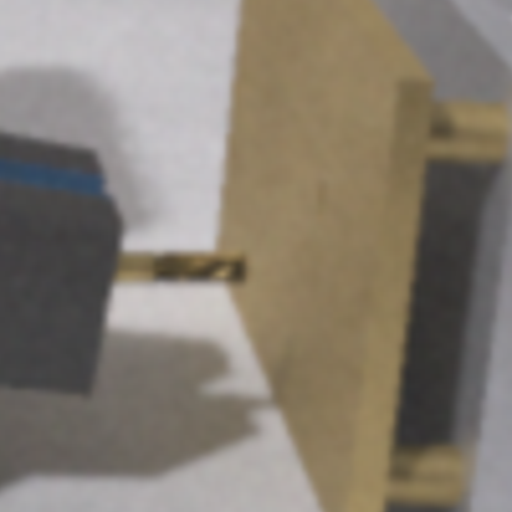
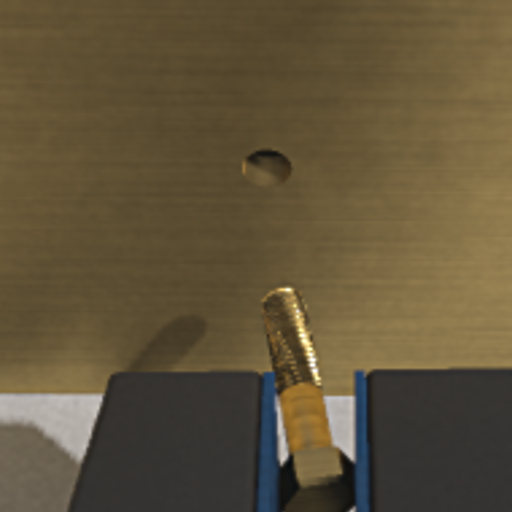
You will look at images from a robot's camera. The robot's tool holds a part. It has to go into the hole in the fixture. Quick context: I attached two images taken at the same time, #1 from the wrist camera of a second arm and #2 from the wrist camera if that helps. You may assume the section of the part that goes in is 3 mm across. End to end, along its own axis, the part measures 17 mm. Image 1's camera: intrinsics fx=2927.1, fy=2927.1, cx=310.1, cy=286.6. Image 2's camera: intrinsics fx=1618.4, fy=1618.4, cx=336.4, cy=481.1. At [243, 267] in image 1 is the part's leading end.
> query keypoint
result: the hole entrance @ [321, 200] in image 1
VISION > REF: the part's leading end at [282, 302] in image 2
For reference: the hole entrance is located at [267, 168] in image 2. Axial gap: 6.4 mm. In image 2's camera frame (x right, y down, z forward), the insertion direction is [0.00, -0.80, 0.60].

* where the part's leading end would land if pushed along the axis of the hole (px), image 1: [316, 270]
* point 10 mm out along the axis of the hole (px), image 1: [207, 194]
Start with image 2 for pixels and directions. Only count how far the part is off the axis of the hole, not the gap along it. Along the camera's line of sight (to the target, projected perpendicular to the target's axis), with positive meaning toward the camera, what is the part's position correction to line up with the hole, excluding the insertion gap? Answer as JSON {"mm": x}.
{"mm": 6.1}
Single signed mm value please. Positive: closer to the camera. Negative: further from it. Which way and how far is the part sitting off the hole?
-6.1
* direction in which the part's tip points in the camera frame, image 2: [-0.16, -0.78, 0.60]
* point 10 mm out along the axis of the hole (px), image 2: [263, 276]
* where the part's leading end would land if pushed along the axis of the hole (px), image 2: [284, 235]
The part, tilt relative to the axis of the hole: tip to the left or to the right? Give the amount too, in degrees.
9 deg left
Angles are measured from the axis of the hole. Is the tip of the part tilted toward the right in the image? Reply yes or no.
no
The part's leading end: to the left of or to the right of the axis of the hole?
right
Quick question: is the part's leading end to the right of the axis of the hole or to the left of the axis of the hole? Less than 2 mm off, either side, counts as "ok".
ok
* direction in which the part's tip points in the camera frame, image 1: [0.94, -0.01, 0.34]
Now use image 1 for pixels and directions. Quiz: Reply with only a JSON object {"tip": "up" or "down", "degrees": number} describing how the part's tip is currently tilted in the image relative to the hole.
{"tip": "up", "degrees": 2}
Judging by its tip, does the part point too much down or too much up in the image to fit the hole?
up
